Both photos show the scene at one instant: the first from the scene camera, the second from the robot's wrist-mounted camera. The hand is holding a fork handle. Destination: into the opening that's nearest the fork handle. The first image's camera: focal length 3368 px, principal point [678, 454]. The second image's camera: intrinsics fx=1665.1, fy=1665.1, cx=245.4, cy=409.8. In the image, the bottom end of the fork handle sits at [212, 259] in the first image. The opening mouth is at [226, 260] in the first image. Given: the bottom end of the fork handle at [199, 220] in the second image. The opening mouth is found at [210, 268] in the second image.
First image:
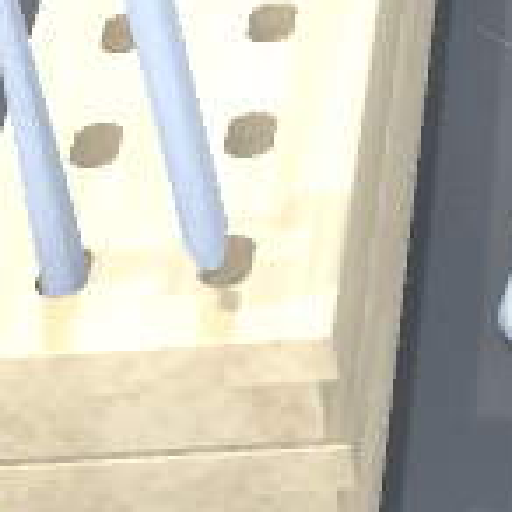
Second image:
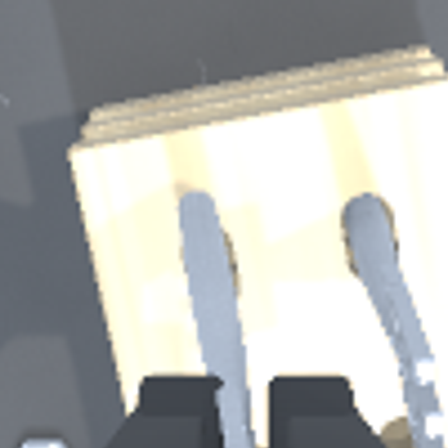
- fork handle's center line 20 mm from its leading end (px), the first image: [181, 132]
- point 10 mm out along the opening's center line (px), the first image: [215, 201]
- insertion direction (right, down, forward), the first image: [0.08, 0.80, 0.60]
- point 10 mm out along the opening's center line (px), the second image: [209, 285]
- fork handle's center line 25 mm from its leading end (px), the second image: [209, 274]
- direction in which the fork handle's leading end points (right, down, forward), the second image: [-0.07, -0.38, 0.92]
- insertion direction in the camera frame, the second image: [0.00, -0.32, 0.95]
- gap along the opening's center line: 5.8 mm
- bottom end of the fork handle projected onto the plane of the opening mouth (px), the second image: [200, 211]
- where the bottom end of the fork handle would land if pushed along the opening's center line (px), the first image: [219, 293]
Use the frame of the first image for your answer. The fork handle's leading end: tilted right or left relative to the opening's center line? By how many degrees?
3° right
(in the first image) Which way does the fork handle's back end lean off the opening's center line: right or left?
left
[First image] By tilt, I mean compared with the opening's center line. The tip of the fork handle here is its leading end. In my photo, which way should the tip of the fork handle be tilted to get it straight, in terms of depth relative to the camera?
Away from the camera
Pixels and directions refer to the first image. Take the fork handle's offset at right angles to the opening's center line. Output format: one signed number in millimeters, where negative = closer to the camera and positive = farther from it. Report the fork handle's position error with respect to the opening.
-8.2
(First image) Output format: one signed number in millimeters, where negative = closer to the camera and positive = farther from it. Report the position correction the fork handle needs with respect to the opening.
8.2
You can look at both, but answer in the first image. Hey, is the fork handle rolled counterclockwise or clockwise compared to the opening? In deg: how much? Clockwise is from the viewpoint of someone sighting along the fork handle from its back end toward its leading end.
0°
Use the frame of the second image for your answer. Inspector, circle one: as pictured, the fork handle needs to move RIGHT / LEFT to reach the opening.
Right
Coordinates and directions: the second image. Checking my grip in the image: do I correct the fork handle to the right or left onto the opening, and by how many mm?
Right, 1.4 mm
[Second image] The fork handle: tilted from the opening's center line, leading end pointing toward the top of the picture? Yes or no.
yes
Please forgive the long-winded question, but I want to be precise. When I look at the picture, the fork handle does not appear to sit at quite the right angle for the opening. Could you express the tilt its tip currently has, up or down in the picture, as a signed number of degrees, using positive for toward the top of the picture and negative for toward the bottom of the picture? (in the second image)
+4°
